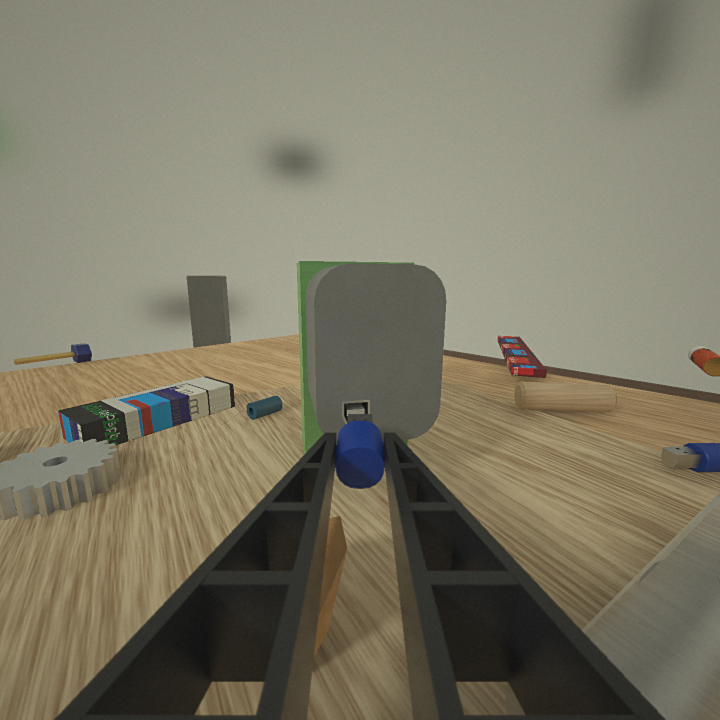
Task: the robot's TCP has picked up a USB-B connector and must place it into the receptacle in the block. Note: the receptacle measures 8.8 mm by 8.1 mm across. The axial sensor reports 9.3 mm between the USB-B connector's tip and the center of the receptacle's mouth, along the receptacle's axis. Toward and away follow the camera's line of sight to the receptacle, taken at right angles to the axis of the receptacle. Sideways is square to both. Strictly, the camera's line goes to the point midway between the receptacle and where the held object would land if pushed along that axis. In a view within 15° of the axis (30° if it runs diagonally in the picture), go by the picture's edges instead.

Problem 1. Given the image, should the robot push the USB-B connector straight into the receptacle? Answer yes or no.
No. Swing the USB-B connector's back end 11° right and 6° farther from the camera, pivoting on its tip. Shift the USB-B connector 1 mm right. Then slide it straight in.
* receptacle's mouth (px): (356,413)
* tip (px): (360,423)
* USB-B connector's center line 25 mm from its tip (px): (360,460)
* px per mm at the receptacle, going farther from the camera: 2.6
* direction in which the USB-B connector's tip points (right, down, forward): [0.00, -0.21, 0.98]
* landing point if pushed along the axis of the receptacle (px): (354,413)
